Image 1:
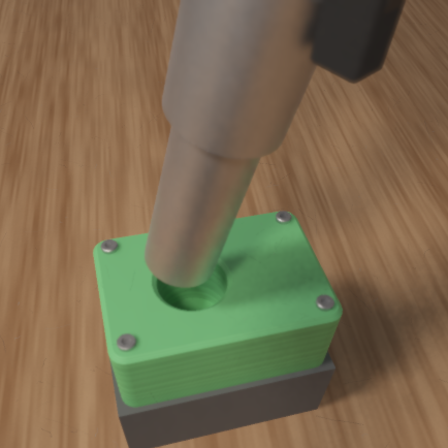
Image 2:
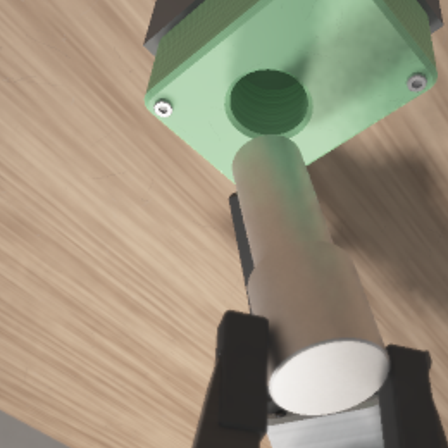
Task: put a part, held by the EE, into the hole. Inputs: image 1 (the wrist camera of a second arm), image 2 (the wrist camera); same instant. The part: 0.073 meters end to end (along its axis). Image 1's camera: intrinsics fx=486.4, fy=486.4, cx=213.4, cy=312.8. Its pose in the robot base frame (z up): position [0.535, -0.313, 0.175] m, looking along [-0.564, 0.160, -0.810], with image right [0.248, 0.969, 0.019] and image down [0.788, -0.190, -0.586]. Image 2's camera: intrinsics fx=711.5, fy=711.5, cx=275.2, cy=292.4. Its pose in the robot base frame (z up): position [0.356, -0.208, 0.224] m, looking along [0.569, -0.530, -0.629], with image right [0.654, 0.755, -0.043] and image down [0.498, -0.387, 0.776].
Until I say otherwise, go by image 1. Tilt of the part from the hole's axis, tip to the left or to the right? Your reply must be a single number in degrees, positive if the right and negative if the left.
-13

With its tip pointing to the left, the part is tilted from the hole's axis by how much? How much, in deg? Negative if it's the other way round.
13

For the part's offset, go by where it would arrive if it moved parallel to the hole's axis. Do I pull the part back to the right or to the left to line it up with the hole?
right

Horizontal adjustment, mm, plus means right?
3 mm

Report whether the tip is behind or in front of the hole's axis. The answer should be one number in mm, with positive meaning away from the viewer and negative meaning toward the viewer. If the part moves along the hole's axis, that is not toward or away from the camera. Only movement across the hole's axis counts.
-6

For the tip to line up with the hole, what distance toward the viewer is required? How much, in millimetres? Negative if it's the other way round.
-6

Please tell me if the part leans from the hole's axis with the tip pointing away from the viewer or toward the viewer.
away
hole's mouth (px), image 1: (192,279)
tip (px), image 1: (180,258)
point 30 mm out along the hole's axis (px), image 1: (189,203)
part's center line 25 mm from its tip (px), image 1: (201,189)
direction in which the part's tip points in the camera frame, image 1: [-0.25, 0.54, 0.80]
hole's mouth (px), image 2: (268,106)
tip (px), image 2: (267,165)
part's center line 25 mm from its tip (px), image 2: (285,225)
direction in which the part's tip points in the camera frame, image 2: [-0.18, -0.72, 0.67]
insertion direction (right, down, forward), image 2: [0.04, -0.78, 0.63]
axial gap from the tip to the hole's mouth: 16 mm
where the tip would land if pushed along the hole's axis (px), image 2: (270,127)
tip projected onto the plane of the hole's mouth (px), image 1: (182,295)
